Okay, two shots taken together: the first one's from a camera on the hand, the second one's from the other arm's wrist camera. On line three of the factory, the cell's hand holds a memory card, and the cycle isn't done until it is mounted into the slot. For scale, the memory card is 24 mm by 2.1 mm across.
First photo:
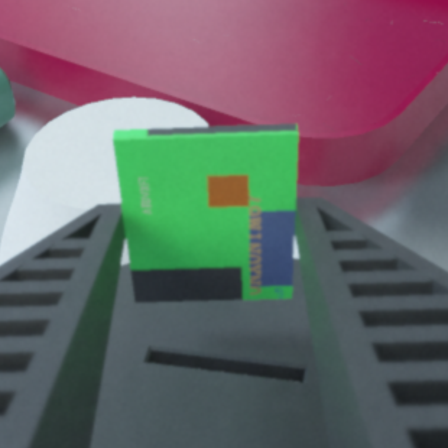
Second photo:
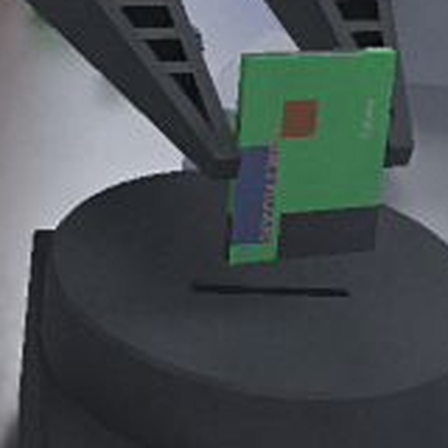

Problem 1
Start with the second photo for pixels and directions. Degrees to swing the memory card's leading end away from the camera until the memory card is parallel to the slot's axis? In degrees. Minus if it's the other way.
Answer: 2.1
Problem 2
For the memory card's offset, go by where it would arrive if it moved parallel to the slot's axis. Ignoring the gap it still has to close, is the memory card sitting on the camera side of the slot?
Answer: Yes
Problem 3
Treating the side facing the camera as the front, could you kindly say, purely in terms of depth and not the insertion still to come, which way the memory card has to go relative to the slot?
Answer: Toward the back
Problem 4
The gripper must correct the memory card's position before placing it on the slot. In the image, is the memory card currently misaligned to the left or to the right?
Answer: To the right
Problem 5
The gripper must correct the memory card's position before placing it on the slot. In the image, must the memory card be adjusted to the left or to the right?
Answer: To the left
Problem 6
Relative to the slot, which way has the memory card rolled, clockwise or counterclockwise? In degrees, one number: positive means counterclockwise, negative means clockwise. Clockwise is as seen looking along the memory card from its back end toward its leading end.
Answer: 12.0
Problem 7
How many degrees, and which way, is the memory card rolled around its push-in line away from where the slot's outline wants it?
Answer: 12.0° counterclockwise.
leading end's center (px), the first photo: (213, 296)
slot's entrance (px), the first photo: (225, 363)
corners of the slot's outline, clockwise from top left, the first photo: (151, 347), (305, 366), (303, 380), (146, 360)
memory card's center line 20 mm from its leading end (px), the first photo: (208, 199)
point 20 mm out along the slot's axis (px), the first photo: (218, 269)
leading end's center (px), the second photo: (300, 254)
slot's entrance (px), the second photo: (269, 288)
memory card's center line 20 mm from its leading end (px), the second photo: (312, 129)
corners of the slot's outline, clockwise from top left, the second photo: (191, 281), (343, 286), (348, 295), (193, 290)
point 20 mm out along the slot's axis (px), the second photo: (286, 171)
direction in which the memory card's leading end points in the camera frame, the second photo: [-0.07, 0.98, 0.21]
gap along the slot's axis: 9.0 mm
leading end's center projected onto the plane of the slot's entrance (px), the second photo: (292, 307)
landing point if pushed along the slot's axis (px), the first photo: (216, 336)
